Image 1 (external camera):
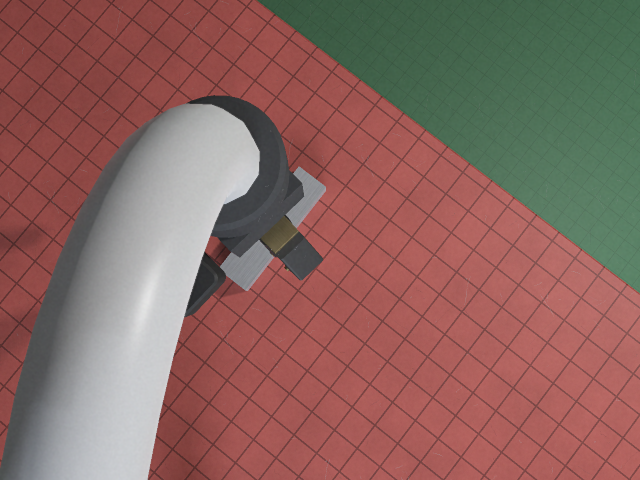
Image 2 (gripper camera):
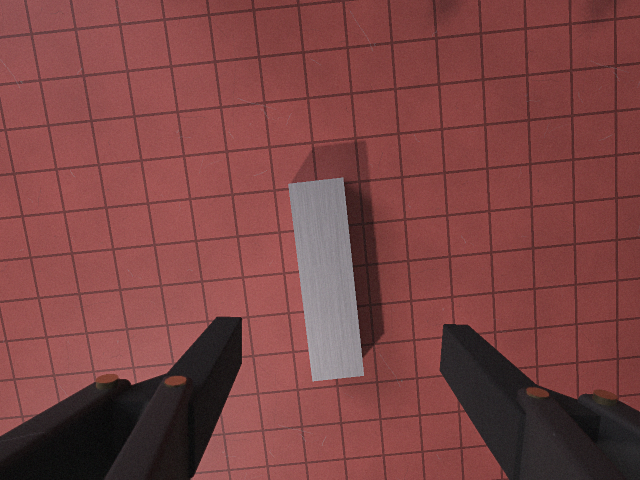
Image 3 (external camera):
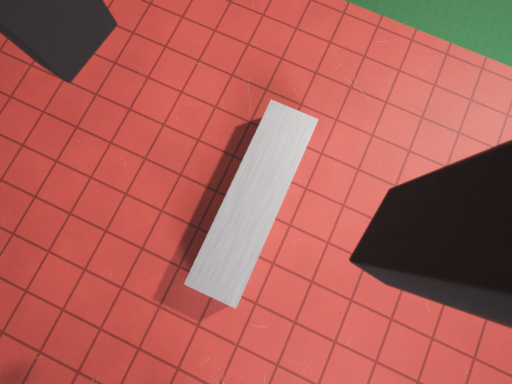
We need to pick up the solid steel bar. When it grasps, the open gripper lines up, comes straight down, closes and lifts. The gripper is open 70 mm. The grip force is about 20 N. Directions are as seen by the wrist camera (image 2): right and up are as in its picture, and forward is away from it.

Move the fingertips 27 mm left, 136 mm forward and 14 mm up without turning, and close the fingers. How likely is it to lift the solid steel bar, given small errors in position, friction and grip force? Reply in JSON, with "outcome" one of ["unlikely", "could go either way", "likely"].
{"outcome": "unlikely"}

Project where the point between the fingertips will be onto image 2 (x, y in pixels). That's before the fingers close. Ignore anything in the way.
(290, 274)
